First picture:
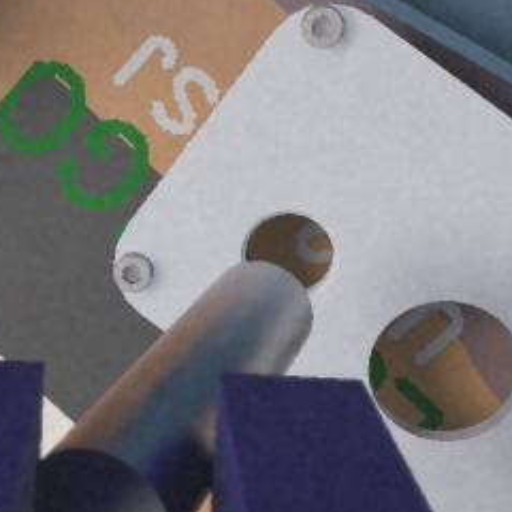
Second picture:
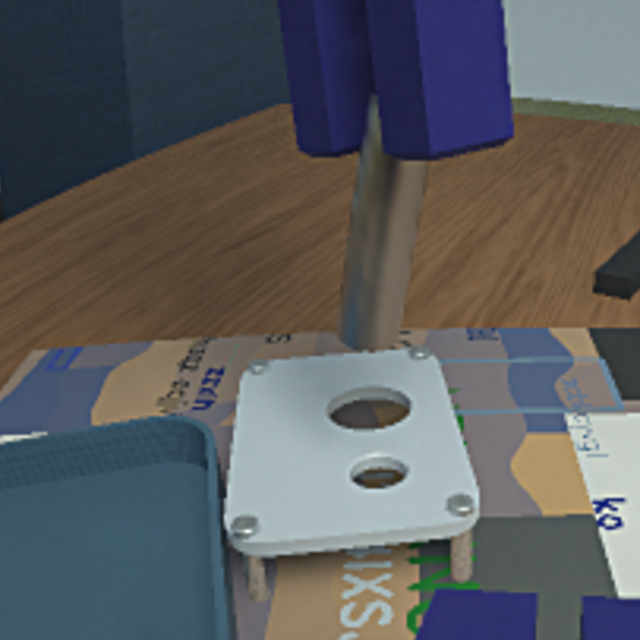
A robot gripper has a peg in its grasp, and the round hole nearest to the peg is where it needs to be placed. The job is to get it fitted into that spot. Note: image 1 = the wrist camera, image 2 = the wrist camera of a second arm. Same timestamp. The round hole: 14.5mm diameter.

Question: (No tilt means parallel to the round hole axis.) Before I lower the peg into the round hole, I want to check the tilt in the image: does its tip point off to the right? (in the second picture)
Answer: No
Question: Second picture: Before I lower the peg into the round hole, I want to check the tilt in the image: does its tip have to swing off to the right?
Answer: Yes
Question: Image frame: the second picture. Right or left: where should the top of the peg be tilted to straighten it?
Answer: left
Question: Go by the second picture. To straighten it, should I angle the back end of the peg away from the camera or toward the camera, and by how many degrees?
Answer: Away from the camera, 9 degrees
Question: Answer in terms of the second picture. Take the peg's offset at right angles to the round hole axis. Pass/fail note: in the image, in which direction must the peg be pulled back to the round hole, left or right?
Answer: Right
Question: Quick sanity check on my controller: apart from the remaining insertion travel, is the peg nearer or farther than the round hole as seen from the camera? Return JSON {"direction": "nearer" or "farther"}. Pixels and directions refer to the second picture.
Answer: {"direction": "nearer"}
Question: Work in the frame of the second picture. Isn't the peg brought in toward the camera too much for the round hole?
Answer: Yes
